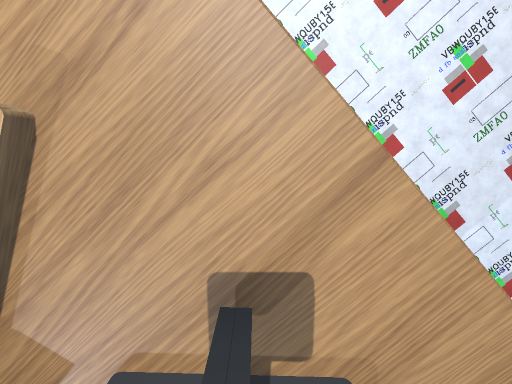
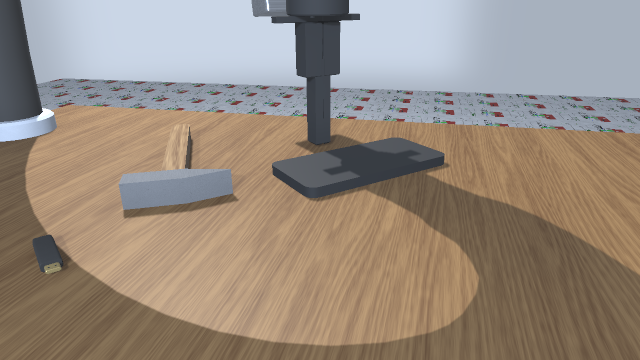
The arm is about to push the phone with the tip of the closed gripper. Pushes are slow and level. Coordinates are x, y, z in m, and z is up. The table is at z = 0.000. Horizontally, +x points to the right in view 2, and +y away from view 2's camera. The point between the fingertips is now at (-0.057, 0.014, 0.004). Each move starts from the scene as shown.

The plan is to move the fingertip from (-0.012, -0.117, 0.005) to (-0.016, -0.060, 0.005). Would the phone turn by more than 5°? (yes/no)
no

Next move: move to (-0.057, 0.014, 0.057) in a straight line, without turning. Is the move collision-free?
Yes.

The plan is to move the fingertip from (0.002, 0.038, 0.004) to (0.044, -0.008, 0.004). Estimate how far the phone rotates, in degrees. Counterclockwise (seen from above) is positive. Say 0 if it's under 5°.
-20
